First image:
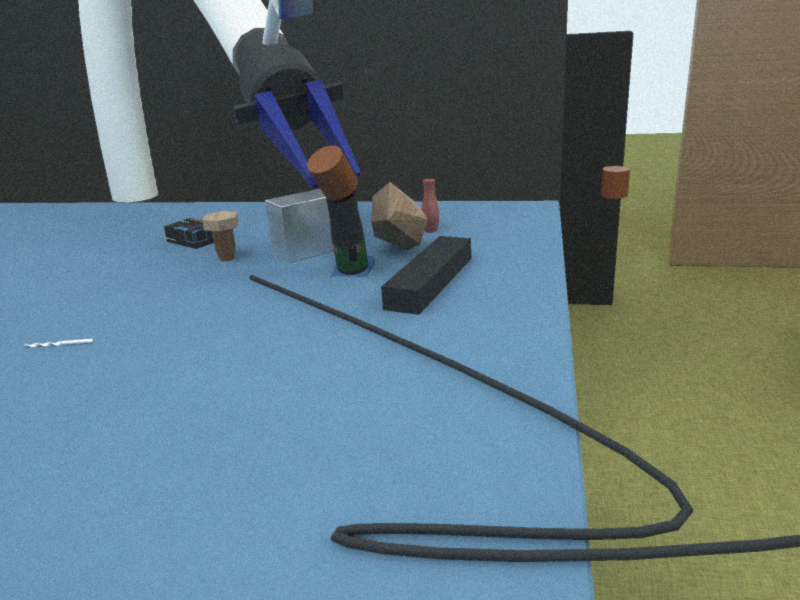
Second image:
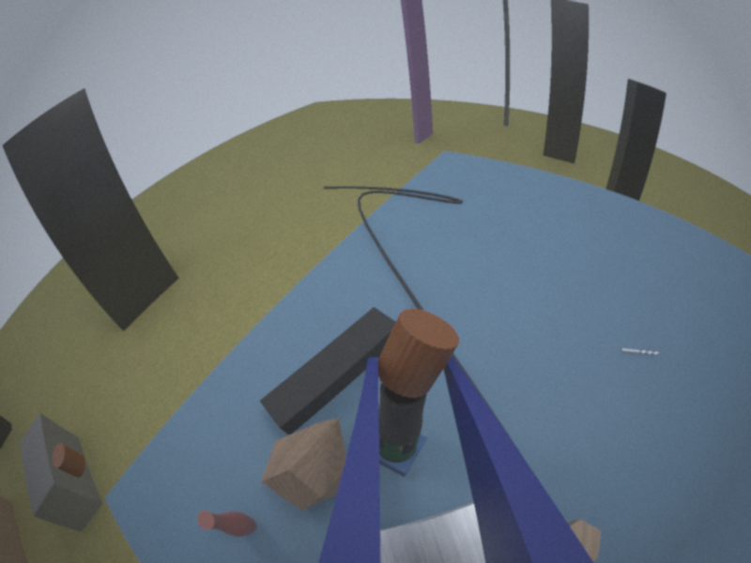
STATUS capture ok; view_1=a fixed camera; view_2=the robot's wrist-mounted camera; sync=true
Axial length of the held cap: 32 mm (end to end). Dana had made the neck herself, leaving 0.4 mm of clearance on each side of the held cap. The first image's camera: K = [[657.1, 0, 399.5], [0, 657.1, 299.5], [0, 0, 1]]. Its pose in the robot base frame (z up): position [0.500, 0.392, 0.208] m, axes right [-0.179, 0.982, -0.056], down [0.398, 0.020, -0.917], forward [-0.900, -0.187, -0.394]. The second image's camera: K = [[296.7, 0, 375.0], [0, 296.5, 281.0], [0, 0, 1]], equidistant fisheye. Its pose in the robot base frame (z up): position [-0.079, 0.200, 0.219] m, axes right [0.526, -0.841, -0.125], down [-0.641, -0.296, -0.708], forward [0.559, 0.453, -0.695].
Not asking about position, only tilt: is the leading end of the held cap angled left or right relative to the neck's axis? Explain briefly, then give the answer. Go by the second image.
Leading end at [403, 375]
30 mm back along its center line: [428, 329]
If it were straight, that would be at [408, 333]
The difference has a component of 20.4 px right
At about 2.2 px/mm, that's 20.4 / 2.2 = 9.3 mm
Its tail end leans asin(9.3 / 30) = 18° that way, so its leading end points left
Answer: Left
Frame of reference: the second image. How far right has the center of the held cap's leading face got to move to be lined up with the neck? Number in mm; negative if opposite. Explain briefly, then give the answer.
Leading end at [403, 375], neck at [403, 388]
Gap along the axis ≈ 8.8 mm
Pushed straight on, it lands at [402, 385]
Its miss has a component of 1.4 px left
Scale that way ≈ 1.88 px/mm
Offset = 1.4 / 1.88 = 0.7 mm
Answer: 0.7
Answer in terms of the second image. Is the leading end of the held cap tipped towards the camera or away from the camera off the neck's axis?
Towards
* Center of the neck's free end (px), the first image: [341, 195]
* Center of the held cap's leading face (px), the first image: [340, 186]
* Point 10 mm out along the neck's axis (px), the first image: [339, 184]
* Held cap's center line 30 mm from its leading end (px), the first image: [325, 160]
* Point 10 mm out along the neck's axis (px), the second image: [405, 376]
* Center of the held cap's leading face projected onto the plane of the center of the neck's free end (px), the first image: [342, 196]
